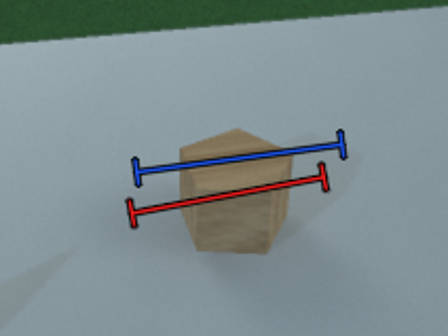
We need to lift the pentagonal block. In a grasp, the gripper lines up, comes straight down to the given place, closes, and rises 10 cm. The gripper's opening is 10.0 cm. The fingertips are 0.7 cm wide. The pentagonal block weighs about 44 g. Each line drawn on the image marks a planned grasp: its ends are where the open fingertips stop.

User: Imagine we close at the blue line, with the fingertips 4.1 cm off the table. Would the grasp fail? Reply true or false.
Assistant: true
